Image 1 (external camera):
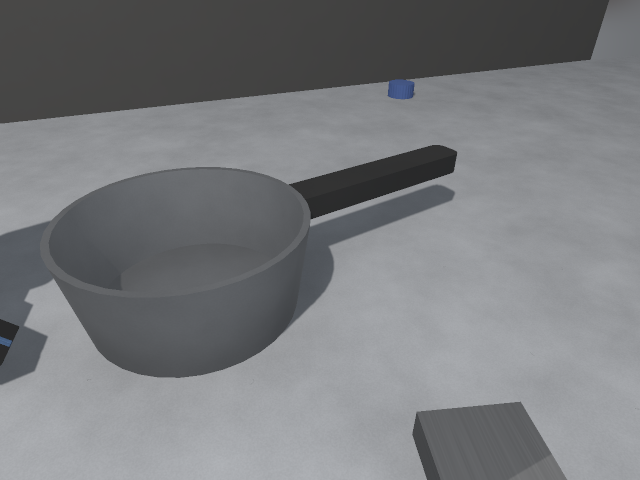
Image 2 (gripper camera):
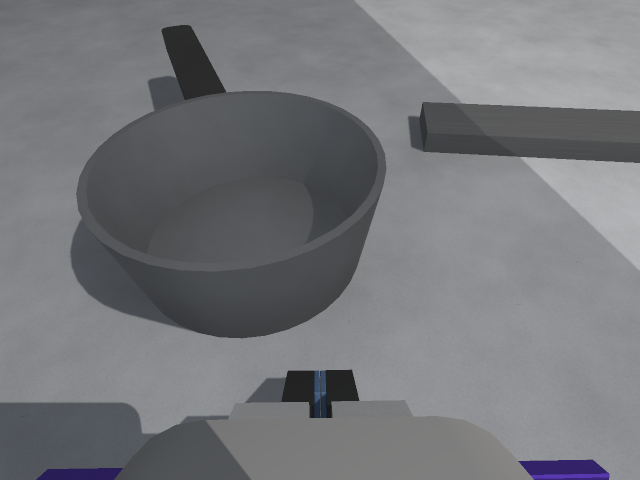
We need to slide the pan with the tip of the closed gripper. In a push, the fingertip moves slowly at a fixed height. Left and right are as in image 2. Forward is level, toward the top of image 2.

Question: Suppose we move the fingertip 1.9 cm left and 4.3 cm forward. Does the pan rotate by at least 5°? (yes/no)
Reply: no
